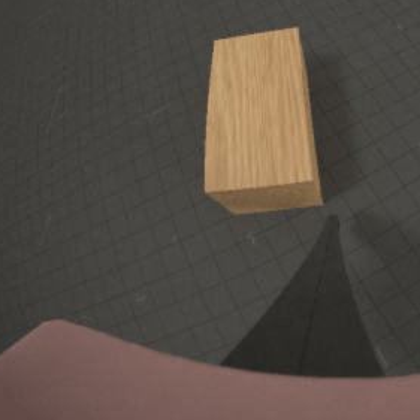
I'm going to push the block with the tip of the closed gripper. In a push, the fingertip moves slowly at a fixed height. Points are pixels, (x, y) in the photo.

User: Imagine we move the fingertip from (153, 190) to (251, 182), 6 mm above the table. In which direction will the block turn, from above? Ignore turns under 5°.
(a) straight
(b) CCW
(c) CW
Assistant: b
